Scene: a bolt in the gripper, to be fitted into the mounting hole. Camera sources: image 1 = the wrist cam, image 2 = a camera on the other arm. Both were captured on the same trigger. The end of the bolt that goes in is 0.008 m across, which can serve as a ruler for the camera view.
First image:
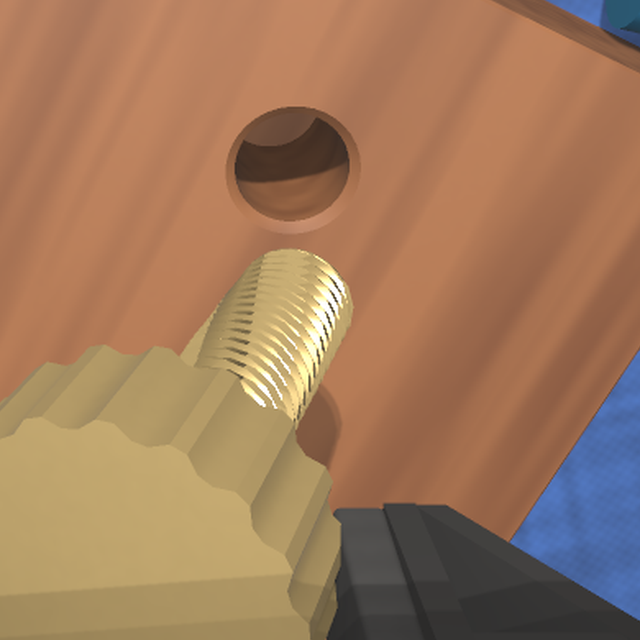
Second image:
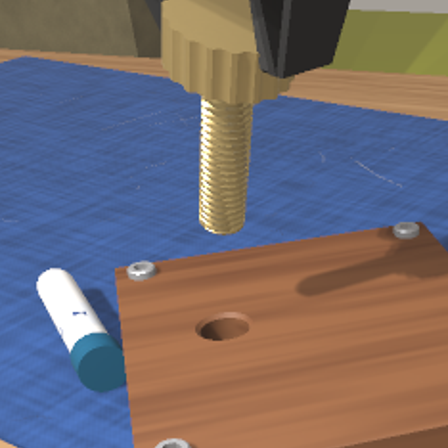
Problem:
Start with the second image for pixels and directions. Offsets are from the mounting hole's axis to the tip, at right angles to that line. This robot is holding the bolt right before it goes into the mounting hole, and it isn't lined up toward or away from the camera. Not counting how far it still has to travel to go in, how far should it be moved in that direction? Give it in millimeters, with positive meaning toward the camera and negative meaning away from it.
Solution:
-0.7 mm
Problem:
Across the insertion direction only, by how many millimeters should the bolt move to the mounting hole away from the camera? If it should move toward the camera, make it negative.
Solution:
+0.7 mm
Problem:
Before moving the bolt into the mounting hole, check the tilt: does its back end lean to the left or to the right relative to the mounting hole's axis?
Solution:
Right
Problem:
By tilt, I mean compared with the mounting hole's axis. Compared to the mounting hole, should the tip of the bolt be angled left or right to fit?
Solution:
Right.
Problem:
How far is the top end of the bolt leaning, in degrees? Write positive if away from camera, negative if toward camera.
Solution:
-18°
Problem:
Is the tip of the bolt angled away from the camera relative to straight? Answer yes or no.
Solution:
yes
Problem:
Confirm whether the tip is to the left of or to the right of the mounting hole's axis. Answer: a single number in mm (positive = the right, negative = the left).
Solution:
+2.6
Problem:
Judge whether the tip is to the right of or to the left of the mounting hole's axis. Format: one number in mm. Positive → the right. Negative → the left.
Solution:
+2.6
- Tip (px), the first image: (295, 301)
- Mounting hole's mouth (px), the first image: (293, 171)
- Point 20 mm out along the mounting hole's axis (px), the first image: (324, 272)
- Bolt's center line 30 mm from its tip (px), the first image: (143, 540)
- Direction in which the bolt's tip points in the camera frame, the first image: [0.34, -0.33, 0.88]
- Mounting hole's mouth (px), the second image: (224, 325)
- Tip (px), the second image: (221, 221)
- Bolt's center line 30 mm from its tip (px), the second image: (229, 56)
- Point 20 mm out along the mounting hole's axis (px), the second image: (206, 224)
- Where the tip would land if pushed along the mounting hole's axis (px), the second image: (238, 325)
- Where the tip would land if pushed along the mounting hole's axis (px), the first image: (268, 193)
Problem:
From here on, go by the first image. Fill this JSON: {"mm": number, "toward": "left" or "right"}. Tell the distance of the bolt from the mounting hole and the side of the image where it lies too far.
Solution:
{"mm": 2.4, "toward": "left"}
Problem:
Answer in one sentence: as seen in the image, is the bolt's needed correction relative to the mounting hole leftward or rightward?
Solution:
Its needed correction is rightward.
